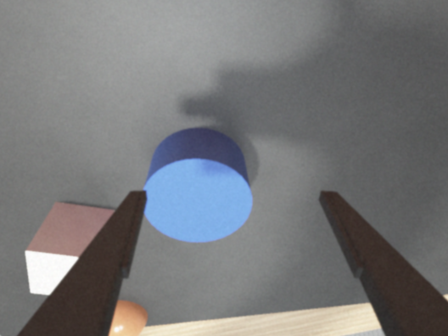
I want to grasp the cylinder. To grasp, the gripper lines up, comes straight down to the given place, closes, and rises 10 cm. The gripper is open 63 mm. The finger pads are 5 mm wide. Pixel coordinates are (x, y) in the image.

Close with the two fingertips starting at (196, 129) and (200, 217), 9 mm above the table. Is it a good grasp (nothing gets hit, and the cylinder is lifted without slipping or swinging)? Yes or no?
Yes
